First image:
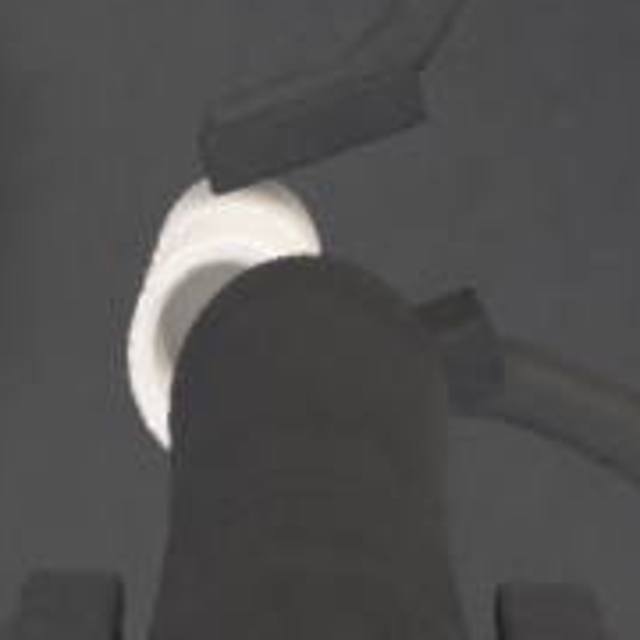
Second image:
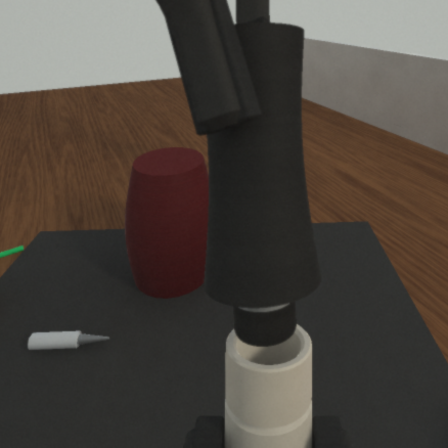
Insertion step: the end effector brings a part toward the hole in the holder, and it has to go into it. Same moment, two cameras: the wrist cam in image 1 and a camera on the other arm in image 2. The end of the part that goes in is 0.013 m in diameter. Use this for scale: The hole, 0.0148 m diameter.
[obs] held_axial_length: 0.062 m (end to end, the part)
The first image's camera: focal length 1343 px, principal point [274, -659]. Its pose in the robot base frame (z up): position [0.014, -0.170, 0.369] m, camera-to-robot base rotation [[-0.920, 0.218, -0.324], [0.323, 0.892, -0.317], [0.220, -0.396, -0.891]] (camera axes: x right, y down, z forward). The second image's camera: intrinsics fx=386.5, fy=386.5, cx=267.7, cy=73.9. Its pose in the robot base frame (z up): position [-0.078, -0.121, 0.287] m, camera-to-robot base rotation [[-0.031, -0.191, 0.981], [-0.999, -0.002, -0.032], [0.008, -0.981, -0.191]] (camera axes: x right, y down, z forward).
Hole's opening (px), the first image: [226, 353]
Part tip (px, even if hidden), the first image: [309, 361]
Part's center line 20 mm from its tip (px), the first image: [309, 478]
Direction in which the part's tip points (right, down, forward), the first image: [0.03, 0.27, 0.96]
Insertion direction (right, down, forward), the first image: [0.02, 0.34, 0.94]
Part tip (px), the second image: [265, 328]
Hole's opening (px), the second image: [268, 340]
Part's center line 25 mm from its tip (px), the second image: [258, 205]
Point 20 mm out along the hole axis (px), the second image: [269, 250]
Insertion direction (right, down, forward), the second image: [-0.01, 1.00, -0.06]
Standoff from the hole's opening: 7.4 mm
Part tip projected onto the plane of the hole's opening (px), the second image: [265, 365]
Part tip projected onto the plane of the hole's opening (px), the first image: [308, 333]

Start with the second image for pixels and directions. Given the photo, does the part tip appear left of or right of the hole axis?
Left

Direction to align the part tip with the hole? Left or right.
Right

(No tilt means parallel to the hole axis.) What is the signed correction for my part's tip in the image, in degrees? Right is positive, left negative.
-3.9°

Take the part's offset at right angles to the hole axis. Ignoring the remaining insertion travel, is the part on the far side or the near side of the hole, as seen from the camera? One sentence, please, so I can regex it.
It is on the near side.

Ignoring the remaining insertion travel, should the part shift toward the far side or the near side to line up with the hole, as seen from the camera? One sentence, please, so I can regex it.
It should shift toward the far side.

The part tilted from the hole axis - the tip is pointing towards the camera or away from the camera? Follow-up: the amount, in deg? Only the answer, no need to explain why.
1.8° towards

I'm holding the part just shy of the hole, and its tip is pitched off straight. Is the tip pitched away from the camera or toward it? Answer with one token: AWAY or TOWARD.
TOWARD
